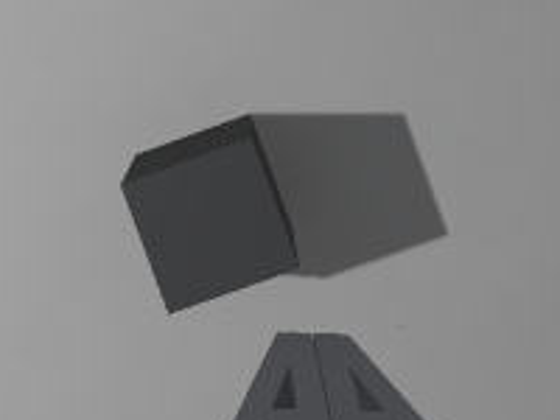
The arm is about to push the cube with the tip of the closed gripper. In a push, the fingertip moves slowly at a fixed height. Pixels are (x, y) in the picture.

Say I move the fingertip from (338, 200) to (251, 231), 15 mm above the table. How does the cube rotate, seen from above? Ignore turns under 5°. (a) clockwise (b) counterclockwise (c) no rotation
a
